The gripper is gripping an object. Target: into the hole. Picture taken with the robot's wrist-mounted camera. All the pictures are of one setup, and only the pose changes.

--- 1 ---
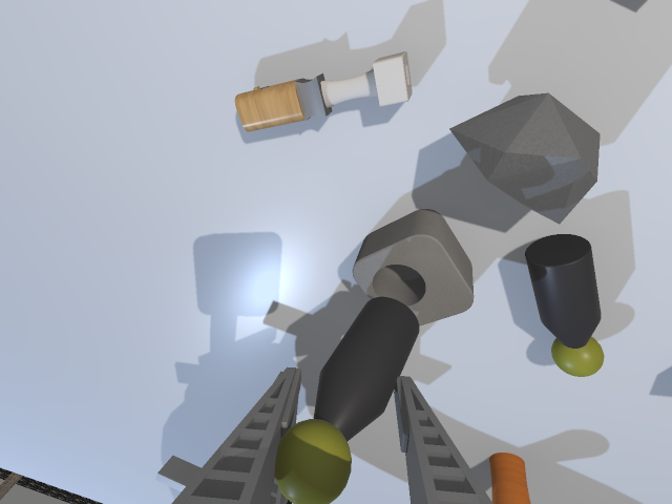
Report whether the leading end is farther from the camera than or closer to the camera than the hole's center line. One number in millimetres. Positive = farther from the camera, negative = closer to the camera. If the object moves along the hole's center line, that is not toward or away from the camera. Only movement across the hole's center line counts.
-2.5

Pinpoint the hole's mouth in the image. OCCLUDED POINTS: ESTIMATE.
[398, 286]

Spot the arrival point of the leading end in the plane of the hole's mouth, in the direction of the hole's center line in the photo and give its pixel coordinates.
[398, 282]

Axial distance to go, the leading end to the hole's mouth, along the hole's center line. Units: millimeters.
26.8 mm

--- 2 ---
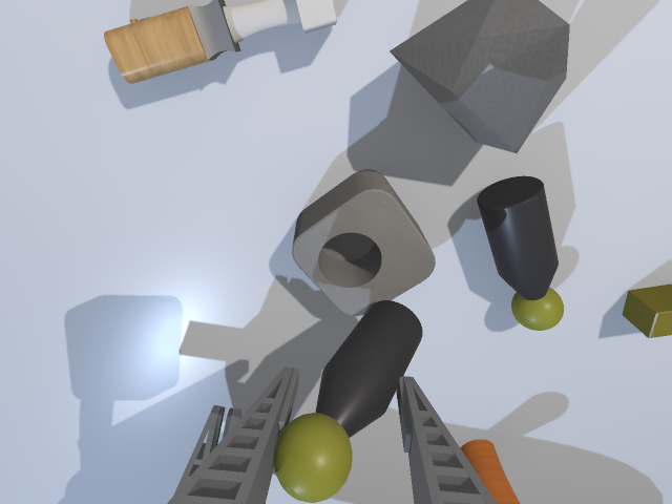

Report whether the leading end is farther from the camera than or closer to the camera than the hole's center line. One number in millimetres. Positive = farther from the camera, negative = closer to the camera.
30.6

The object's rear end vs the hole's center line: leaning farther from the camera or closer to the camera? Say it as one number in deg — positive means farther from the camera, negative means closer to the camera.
-7

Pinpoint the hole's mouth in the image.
[350, 261]

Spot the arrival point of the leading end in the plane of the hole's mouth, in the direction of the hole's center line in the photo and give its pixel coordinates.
[391, 314]

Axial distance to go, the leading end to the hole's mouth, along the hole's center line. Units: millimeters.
6.8 mm

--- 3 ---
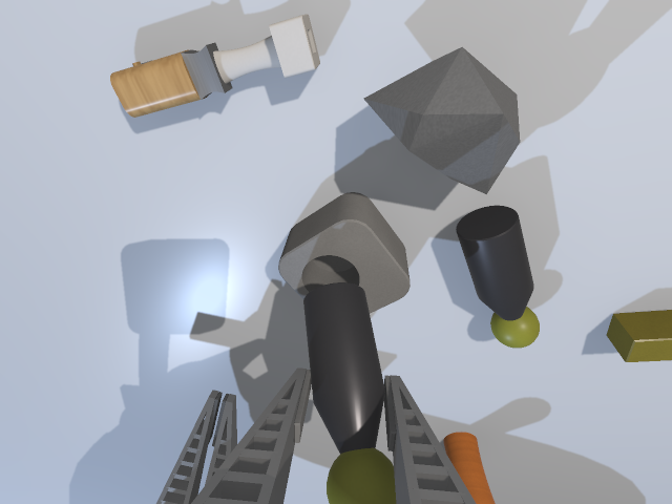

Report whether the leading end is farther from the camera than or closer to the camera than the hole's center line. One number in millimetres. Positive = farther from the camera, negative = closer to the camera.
-2.9

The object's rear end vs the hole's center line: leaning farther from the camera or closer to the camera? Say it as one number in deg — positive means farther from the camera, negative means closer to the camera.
21

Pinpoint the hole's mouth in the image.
[330, 279]

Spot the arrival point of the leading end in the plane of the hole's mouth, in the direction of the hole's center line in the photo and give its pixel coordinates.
[337, 274]

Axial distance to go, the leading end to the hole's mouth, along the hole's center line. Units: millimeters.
14.9 mm
